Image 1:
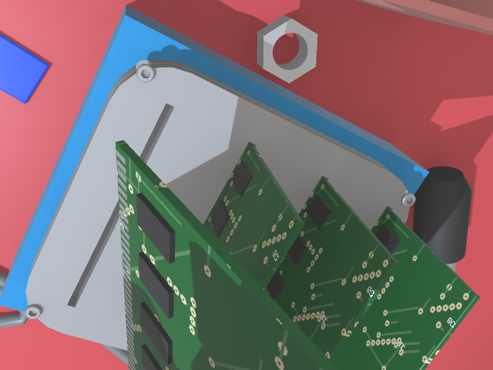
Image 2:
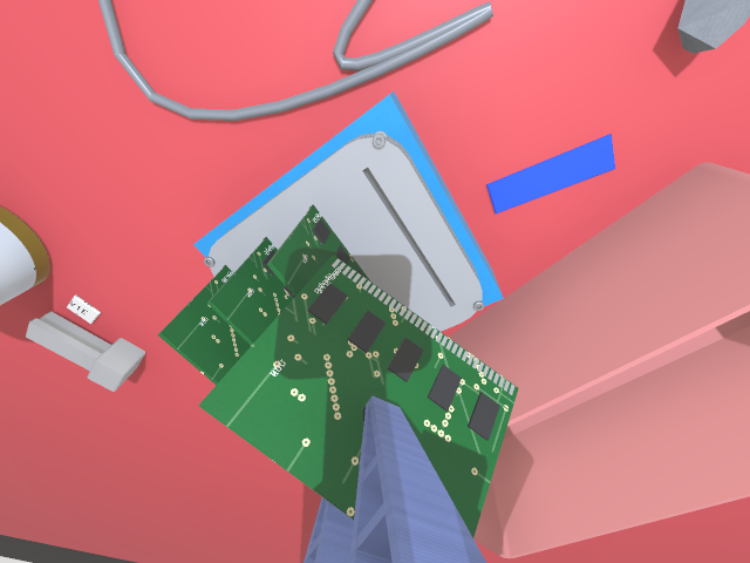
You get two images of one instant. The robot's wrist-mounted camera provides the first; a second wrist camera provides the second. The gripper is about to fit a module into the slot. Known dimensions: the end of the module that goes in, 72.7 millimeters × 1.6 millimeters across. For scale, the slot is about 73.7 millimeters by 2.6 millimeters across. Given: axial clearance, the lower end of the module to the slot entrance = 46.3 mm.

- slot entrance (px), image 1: [117, 212]
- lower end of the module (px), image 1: [126, 280]
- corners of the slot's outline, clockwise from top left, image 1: [165, 104], [173, 108], [75, 306], [67, 303]
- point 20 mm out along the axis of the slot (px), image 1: [116, 245]
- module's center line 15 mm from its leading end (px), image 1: [159, 328]
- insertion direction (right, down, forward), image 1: [-0.20, -0.40, 0.89]
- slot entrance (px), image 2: [413, 244]
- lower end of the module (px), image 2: [424, 321]
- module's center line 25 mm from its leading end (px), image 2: [388, 385]
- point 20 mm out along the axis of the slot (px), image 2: [413, 266]
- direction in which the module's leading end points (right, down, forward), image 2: [0.49, -0.67, 0.55]
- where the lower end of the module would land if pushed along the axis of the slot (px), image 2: [421, 256]
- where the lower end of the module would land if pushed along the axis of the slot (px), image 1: [126, 192]
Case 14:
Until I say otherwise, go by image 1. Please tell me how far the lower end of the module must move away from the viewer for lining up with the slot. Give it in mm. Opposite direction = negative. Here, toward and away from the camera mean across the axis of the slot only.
6.4
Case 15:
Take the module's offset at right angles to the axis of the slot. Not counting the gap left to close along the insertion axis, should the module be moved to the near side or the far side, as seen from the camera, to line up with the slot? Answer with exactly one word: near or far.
far
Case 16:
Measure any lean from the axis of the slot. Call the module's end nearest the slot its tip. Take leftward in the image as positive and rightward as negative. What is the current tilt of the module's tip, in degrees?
26°
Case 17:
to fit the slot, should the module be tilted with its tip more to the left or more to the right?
right
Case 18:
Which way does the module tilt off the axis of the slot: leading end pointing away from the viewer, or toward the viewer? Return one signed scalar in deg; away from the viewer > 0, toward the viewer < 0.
-12
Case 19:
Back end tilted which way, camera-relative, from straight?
Away from the camera.
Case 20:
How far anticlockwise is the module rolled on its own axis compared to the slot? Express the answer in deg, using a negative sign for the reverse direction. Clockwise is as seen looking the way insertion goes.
29
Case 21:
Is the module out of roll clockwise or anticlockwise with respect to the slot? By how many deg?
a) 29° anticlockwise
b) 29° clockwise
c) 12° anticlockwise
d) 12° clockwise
a
